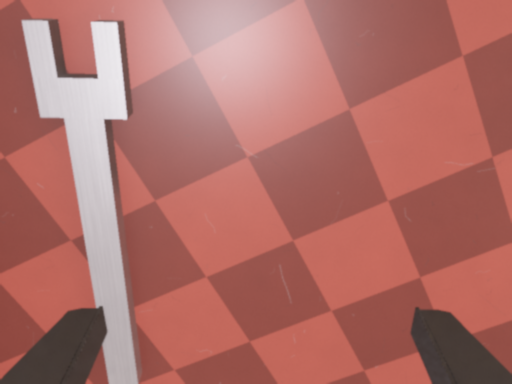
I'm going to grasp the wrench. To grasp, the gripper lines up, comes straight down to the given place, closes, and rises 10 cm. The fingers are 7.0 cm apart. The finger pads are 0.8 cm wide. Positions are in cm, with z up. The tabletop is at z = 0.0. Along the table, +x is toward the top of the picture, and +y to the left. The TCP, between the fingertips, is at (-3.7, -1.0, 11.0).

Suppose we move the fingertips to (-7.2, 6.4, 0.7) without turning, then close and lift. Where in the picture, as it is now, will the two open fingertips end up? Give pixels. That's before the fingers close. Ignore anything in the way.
(29, 223) and (176, 224)

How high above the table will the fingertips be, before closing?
0.7 cm

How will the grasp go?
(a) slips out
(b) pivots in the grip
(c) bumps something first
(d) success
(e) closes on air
d

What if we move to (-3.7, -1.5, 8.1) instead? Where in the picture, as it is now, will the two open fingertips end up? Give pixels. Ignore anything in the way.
(155, 249) and (399, 250)

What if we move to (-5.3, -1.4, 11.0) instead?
(134, 368) and (422, 370)
